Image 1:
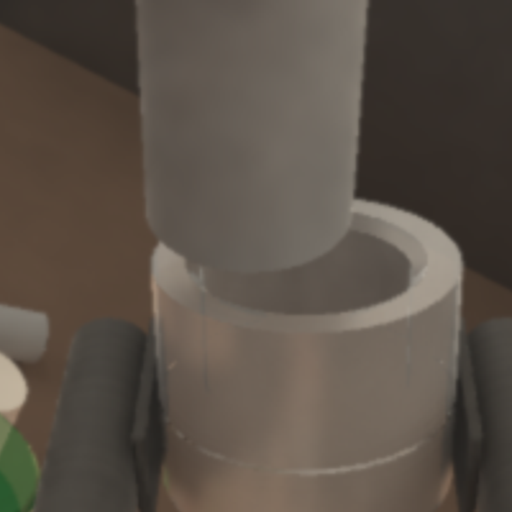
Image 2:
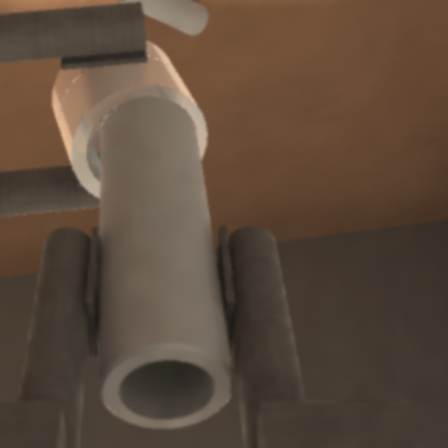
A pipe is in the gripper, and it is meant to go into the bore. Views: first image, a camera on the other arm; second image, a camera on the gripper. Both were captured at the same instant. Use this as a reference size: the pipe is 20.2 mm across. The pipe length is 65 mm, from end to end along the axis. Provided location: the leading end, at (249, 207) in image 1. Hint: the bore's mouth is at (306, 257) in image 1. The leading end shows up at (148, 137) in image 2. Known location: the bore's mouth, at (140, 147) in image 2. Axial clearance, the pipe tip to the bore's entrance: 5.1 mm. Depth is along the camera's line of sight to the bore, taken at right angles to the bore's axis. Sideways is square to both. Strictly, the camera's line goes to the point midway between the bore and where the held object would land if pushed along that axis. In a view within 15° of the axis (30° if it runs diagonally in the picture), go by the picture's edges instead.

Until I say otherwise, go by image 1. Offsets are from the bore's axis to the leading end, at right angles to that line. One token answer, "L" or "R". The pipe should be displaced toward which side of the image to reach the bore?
R
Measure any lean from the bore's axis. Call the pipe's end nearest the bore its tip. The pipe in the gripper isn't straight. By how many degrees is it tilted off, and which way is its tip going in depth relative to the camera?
13°, tip away from the camera
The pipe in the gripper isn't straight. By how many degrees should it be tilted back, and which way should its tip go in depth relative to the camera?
13°, tip toward the camera
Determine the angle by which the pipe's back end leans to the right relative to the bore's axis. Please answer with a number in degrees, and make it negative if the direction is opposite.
2
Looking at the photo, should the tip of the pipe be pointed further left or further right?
It should be pointed further right.
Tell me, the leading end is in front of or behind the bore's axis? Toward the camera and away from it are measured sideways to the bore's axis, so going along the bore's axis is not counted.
Behind
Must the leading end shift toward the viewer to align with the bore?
Yes
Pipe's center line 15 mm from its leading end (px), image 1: (251, 74)
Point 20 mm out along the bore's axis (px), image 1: (306, 63)
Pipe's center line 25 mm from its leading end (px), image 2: (154, 215)
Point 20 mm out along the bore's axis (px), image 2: (165, 200)
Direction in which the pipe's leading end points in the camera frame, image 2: [-0.03, -0.64, 0.76]
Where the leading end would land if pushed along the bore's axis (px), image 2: (142, 125)
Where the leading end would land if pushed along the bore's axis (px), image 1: (250, 253)
